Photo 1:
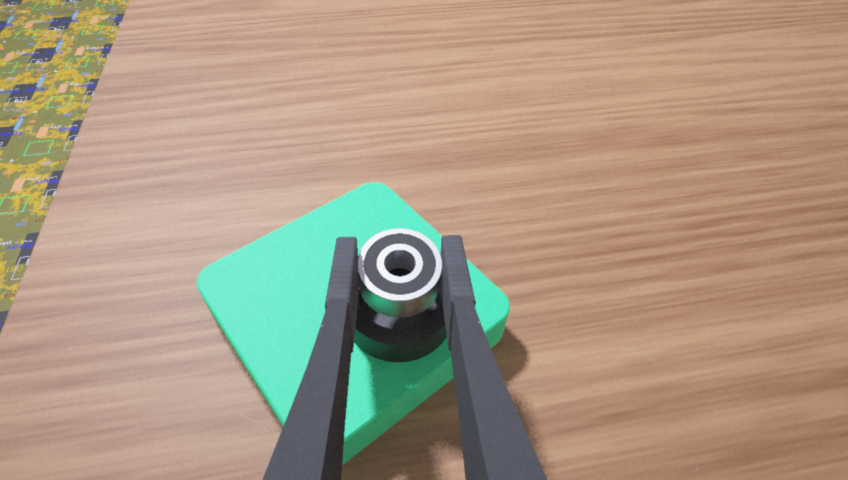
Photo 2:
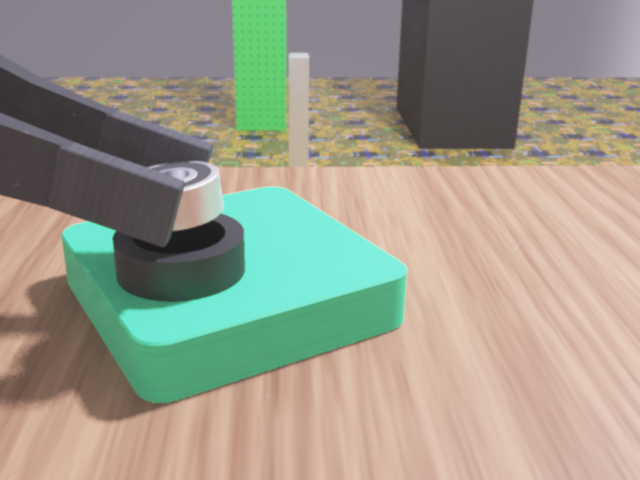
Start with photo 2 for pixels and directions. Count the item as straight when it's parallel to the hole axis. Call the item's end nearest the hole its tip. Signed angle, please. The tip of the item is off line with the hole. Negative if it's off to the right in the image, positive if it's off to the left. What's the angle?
-5°
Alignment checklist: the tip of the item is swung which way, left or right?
right
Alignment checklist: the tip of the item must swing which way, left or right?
left
